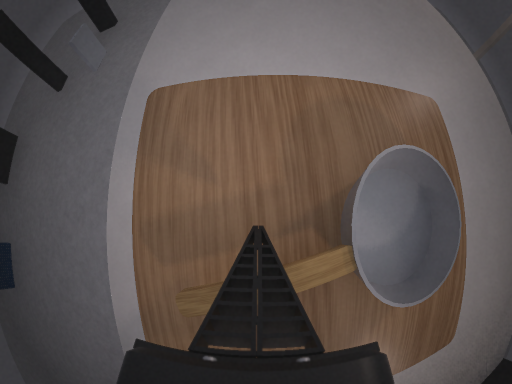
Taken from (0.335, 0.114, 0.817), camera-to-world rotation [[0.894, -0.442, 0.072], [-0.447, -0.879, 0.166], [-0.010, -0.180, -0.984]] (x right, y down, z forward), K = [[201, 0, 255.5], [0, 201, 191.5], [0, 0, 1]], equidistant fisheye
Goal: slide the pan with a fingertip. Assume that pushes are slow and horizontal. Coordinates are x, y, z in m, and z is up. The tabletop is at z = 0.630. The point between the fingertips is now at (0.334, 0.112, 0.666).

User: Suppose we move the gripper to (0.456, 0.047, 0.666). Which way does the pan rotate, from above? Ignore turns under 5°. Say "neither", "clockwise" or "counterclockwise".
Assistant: neither

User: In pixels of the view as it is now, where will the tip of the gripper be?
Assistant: (407, 228)

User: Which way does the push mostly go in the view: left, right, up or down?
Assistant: right

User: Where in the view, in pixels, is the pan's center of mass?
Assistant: (394, 229)
